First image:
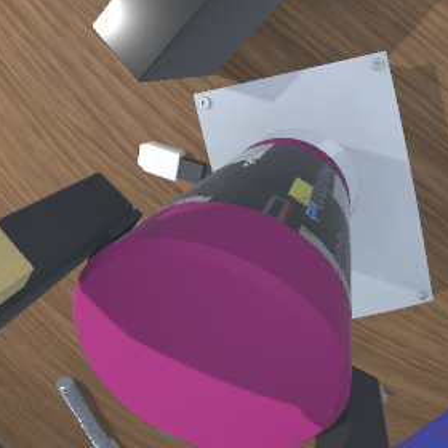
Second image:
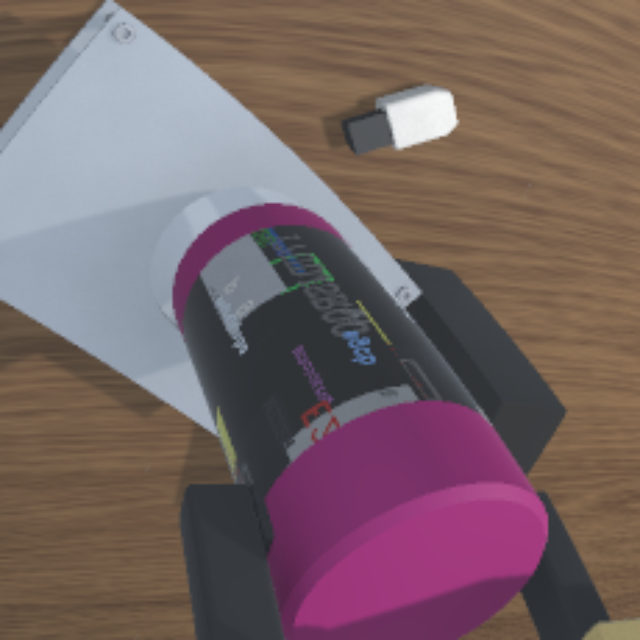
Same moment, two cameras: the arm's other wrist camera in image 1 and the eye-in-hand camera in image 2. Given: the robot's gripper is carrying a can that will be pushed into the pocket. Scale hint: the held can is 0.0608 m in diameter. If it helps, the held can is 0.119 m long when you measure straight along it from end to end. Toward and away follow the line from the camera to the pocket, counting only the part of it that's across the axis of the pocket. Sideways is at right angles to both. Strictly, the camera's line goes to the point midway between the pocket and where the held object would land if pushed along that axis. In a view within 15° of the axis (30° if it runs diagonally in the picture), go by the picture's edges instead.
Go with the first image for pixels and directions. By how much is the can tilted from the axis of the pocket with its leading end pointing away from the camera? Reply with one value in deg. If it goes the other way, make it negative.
1.1
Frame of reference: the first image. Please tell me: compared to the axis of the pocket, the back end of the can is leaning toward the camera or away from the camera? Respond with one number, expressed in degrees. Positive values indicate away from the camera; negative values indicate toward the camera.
-1.1
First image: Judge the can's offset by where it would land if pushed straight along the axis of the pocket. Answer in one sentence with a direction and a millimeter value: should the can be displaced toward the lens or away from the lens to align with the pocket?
It should be displaced 1.7 mm toward the lens.
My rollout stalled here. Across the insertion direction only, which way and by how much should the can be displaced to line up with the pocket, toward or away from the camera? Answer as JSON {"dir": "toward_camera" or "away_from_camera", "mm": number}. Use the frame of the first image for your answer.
{"dir": "toward_camera", "mm": 1.7}
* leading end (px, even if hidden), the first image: (285, 199)
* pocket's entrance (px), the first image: (297, 188)
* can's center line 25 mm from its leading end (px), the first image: (276, 218)
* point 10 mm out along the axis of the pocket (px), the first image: (295, 194)
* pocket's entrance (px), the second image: (241, 271)
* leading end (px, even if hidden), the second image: (263, 287)
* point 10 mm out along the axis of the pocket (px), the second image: (249, 286)
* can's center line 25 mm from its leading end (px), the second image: (288, 329)
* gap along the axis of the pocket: 15.9 mm
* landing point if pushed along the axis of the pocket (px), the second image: (251, 264)
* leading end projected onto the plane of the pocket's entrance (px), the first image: (289, 189)
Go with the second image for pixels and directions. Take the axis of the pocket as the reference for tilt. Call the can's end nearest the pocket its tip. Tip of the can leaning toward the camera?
Yes
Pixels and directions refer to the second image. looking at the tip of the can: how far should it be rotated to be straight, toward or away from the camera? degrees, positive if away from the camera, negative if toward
+1.6°
